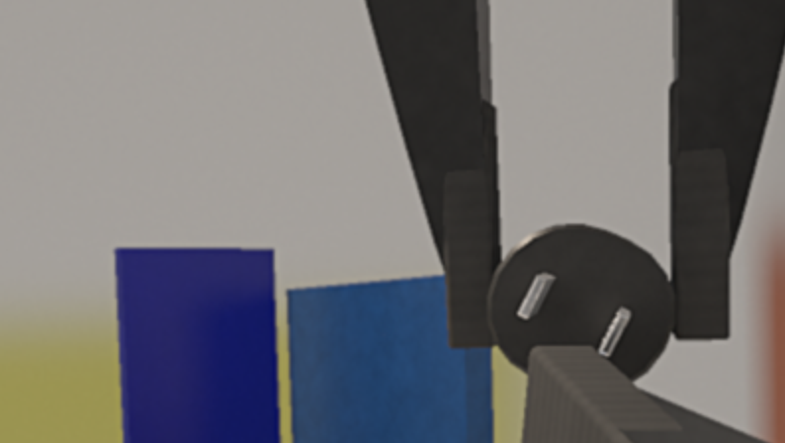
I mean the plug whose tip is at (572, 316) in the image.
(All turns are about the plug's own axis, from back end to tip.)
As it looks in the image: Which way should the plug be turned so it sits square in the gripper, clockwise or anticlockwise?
Anticlockwise
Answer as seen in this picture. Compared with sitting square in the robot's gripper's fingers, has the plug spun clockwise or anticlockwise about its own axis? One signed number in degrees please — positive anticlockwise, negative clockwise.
-28
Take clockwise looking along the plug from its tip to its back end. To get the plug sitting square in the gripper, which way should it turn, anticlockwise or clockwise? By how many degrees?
28° anticlockwise
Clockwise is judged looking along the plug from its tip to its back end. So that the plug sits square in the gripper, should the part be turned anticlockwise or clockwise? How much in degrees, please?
28° anticlockwise
